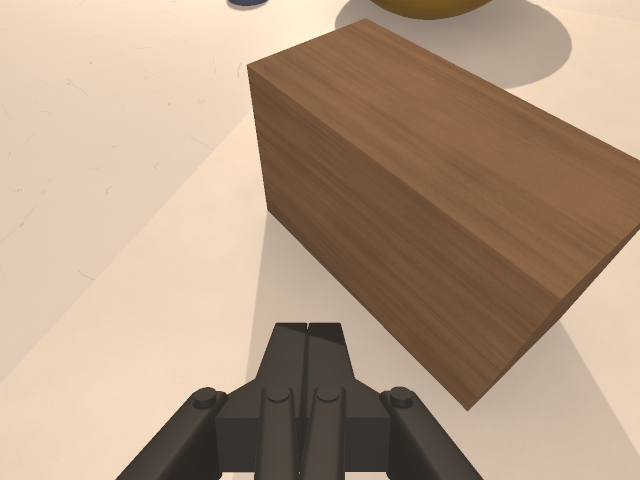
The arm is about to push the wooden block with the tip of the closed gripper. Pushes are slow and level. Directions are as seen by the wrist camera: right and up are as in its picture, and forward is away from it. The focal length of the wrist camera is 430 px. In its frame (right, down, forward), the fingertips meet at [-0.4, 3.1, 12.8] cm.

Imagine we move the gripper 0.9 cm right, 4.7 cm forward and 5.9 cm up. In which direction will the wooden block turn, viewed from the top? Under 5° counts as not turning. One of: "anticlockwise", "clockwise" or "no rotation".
clockwise
